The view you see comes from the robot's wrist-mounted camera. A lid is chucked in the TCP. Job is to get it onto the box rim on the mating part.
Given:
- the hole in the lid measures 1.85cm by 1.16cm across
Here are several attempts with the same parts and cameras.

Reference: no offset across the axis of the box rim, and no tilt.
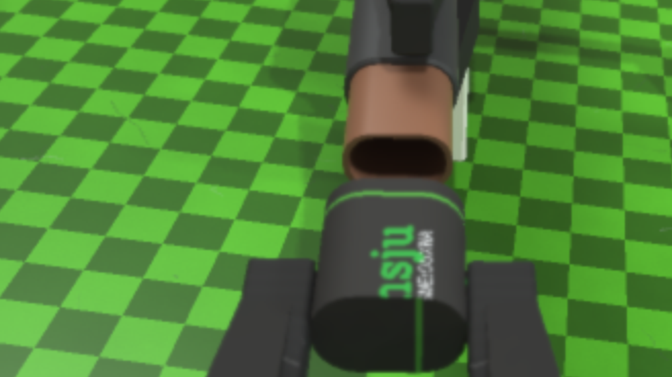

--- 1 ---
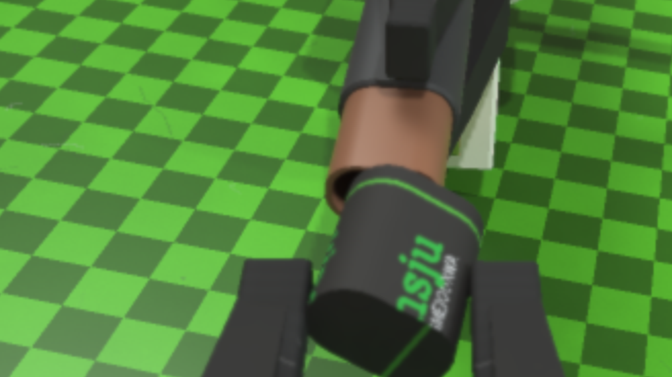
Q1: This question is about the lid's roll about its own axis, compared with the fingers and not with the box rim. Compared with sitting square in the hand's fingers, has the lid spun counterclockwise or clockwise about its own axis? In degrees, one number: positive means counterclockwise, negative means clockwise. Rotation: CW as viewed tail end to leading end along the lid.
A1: -28.2
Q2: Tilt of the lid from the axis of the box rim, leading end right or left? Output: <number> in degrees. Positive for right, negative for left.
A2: 5.2
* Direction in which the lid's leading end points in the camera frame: [0.17, -0.71, 0.68]
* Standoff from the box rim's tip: 1.4 mm

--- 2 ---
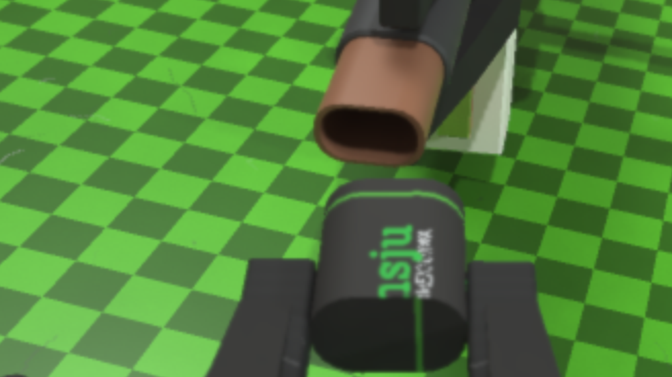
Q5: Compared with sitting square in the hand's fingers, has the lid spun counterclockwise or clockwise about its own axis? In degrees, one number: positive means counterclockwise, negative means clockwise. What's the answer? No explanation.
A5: 1.4
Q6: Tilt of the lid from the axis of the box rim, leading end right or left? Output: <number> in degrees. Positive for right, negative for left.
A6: -7.9
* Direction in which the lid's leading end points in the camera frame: [0.00, -0.67, 0.74]
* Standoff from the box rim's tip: 12.4 mm

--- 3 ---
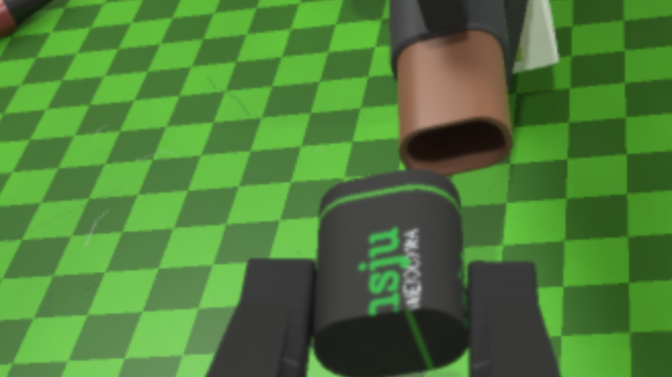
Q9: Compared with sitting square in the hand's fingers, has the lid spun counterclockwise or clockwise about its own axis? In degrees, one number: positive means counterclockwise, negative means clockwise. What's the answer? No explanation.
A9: 13.7
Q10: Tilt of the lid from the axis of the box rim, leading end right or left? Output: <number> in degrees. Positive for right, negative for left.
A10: 0.3
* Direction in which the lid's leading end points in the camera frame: [-0.04, -0.77, 0.63]
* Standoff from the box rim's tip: 10.9 mm

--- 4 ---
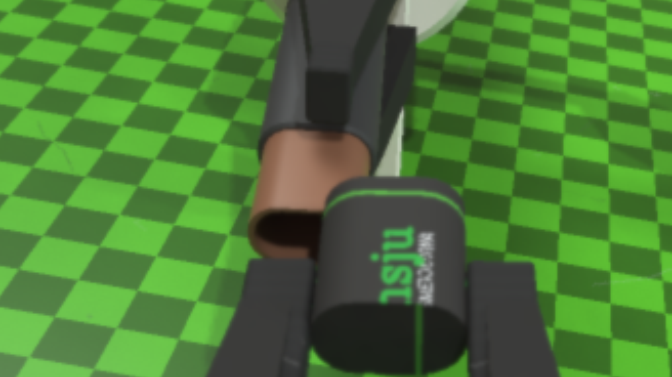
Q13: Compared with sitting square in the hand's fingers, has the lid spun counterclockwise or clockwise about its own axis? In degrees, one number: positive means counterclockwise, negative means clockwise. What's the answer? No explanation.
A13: -0.3
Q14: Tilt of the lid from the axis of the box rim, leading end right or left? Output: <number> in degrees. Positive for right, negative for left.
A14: -0.3
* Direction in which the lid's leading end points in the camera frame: [0.00, -0.71, 0.70]
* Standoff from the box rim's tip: 0.5 mm

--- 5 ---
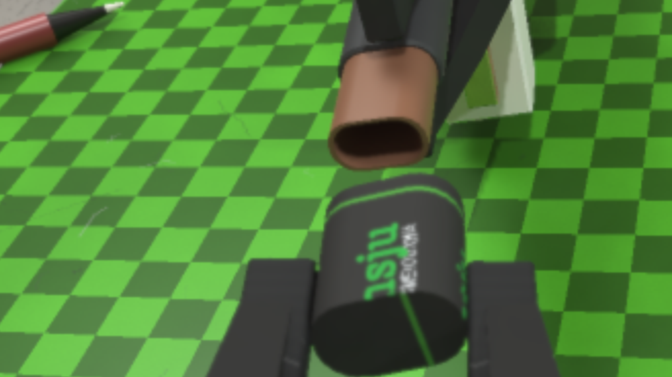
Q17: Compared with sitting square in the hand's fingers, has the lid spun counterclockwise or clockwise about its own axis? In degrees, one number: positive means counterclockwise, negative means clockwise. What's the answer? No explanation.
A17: 16.4
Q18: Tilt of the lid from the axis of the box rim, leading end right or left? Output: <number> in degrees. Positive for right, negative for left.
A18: -3.3
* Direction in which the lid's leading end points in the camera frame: [0.00, -0.67, 0.74]
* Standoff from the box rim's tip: 27.7 mm

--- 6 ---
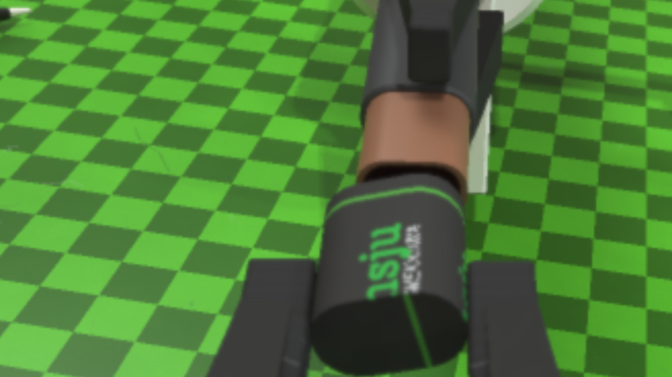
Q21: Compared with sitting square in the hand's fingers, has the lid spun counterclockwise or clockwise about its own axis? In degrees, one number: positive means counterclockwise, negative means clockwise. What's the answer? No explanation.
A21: 13.4
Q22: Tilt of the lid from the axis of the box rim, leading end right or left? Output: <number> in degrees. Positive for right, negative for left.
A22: -2.0
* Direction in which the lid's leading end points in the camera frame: [0.00, -0.67, 0.74]
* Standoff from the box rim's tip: 8.3 mm

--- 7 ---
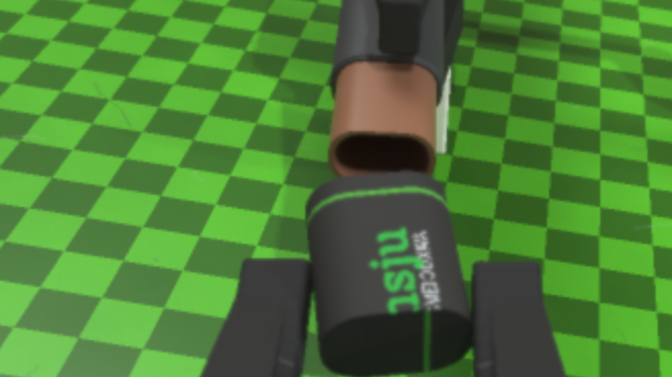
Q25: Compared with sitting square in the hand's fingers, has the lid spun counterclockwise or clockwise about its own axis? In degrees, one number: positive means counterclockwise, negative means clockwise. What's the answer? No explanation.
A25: -0.6
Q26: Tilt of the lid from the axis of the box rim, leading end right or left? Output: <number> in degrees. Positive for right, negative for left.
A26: -9.3
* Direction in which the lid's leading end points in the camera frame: [-0.15, -0.77, 0.62]
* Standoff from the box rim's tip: 17.8 mm
